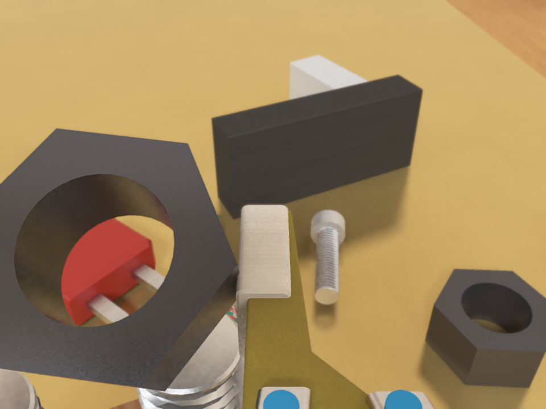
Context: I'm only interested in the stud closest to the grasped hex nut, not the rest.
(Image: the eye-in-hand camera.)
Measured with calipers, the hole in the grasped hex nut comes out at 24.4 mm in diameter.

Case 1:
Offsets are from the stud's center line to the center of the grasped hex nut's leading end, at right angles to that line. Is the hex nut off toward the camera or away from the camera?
away from the camera
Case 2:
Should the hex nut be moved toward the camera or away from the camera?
toward the camera
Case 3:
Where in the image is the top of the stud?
[186, 343]
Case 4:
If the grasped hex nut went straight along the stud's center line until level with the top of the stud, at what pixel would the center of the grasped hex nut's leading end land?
[141, 339]
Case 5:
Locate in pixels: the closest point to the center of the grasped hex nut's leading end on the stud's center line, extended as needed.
[176, 280]
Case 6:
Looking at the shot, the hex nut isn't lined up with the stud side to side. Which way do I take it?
Right
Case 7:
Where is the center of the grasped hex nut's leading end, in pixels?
[126, 276]
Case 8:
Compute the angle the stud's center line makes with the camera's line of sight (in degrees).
39.7
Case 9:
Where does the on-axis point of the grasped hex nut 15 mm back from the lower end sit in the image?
[104, 255]
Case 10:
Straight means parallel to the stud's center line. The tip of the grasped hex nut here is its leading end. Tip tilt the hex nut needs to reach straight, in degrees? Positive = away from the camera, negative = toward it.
-31.6°
